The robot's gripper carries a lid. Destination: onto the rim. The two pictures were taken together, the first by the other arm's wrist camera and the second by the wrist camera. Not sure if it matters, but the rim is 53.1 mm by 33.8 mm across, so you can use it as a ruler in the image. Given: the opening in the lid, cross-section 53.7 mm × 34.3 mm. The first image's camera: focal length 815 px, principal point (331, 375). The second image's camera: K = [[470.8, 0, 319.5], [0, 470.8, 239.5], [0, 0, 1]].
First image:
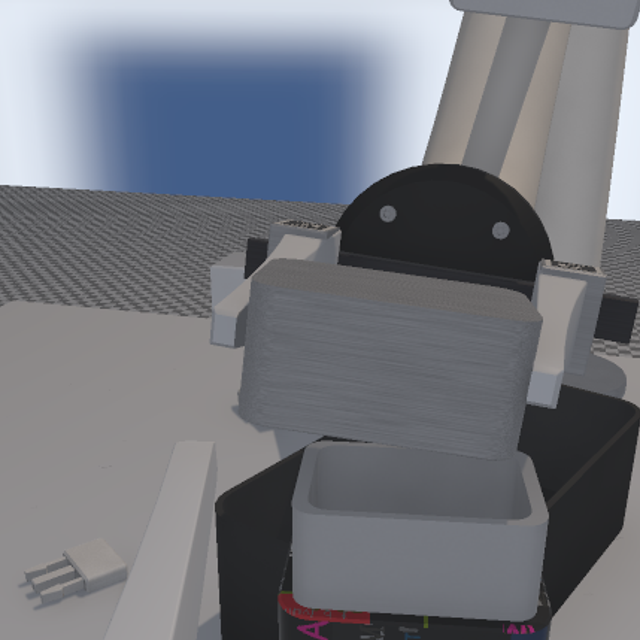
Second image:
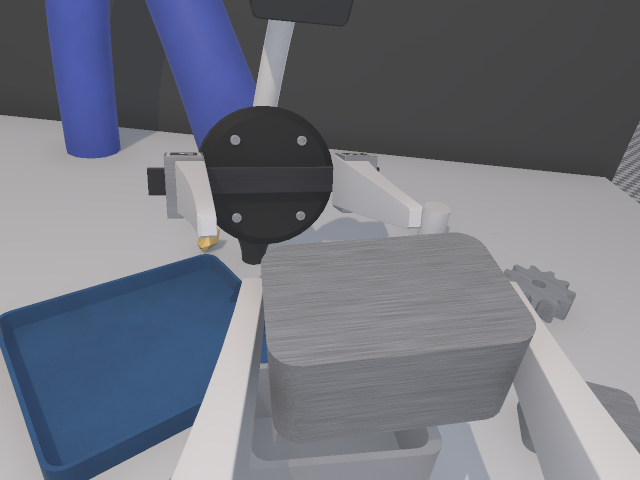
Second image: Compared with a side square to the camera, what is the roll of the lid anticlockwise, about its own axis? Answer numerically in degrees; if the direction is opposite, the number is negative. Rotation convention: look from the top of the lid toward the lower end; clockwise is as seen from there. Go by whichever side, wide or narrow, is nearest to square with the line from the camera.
21
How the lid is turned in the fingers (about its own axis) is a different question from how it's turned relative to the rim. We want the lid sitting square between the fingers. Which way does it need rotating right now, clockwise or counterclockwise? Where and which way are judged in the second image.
It needs rotating clockwise, by 8°.
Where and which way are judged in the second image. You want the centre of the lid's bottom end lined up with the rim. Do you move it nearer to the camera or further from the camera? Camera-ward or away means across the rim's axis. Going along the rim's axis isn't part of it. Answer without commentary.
nearer
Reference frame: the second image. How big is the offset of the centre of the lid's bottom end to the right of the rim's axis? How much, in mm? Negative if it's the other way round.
9.0
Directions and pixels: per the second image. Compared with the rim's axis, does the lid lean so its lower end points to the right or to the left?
right
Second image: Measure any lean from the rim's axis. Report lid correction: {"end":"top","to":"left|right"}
{"end":"top","to":"right"}
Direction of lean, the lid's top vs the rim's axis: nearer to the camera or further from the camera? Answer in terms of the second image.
nearer
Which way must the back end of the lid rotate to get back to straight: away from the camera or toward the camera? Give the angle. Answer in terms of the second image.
Away from the camera, 8°
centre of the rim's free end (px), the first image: (418, 479)
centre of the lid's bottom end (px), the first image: (377, 413)
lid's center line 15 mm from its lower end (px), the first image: (387, 346)
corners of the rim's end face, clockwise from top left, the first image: (307, 439), (529, 450), (552, 527), (288, 513)
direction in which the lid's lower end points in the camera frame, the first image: [-0.13, 0.95, 0.28]
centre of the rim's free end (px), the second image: (335, 405)
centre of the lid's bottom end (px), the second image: (377, 366)
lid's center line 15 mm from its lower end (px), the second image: (383, 327)
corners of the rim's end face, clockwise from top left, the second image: (236, 364), (406, 356), (448, 452), (238, 471)
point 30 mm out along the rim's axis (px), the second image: (350, 322)
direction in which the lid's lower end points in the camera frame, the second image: [-0.02, 0.79, 0.61]
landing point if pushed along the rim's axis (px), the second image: (368, 405)
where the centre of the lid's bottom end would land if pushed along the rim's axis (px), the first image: (375, 475)
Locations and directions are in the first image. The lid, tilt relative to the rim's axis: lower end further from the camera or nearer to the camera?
nearer
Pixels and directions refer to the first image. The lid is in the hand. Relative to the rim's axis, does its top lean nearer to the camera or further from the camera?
further
